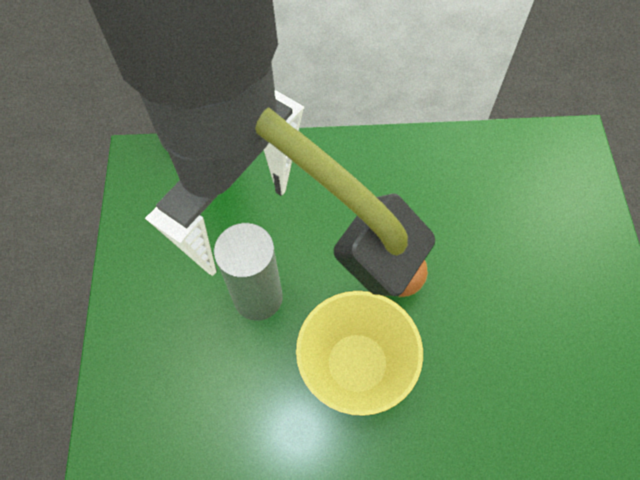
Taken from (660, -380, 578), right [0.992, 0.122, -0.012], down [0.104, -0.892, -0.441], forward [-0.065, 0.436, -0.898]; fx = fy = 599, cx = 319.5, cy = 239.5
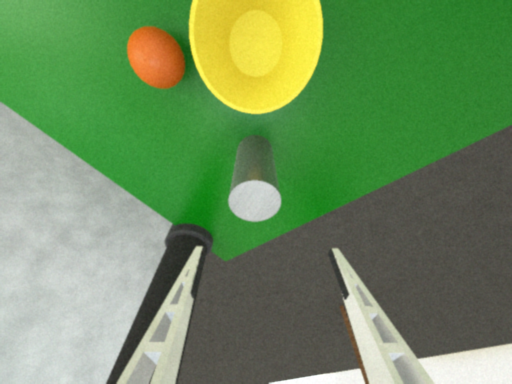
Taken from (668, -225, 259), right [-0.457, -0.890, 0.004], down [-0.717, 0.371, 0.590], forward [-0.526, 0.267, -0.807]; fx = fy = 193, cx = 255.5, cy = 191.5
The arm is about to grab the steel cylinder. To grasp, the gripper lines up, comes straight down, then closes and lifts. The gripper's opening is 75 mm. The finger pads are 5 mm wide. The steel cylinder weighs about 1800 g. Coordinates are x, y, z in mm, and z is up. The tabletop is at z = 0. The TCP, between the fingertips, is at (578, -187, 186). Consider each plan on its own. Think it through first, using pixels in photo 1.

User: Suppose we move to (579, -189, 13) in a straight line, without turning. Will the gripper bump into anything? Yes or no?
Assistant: Path of the gripper's tip: (247, 230) to (269, 311)
Height above the table: 186 mm to 13 mm
After 164 mm, the body of the gripper hits the steel cylinder at (273, 247).
Answer: Yes

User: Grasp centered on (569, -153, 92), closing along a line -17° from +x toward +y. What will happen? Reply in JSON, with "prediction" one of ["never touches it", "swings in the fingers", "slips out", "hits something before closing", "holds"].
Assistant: Open fingertips: (220, 227) and (294, 258)
Their height above the table: 92 mm
Way in: clear.
The fingers overlap it by 23 mm from their tips.
They meet a corner or a slope.
That's too steep for friction to hold.
Answer: {"prediction": "slips out"}

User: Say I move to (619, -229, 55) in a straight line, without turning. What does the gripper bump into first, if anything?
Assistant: Path of the gripper's tip: (247, 230) to (302, 342)
Height above the table: 186 mm to 55 mm
Nothing is in the way.
Answer: Nothing
